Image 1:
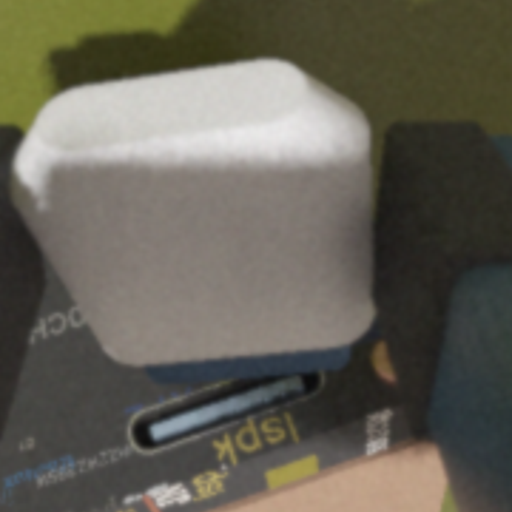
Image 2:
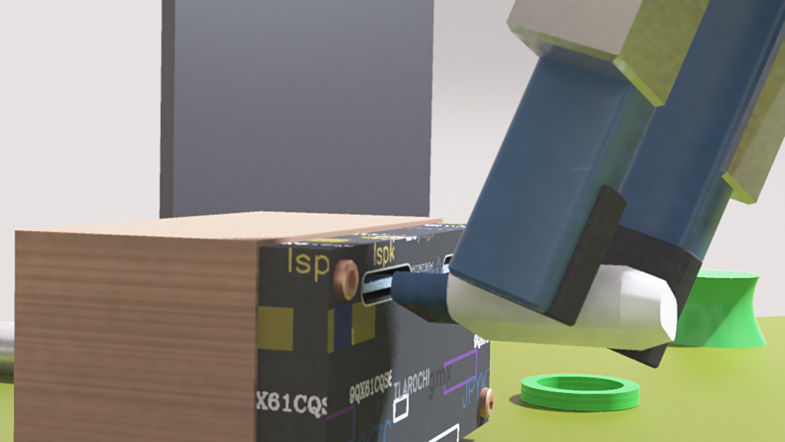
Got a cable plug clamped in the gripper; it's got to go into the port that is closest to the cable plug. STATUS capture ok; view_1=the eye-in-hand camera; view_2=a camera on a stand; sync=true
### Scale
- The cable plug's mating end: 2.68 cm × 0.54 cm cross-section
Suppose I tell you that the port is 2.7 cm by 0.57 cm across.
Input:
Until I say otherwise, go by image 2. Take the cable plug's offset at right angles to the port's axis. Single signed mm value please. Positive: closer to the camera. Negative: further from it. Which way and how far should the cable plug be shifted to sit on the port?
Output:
-4.2

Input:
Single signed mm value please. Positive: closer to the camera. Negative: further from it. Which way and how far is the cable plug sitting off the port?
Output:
4.2

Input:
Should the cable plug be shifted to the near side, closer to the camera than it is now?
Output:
No

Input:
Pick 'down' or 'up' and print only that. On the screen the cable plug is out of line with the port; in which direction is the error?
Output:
down

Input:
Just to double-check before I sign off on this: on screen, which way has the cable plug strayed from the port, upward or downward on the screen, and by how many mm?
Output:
Downward, 2.3 mm

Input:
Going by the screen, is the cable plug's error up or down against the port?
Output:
The error is down on the screen.
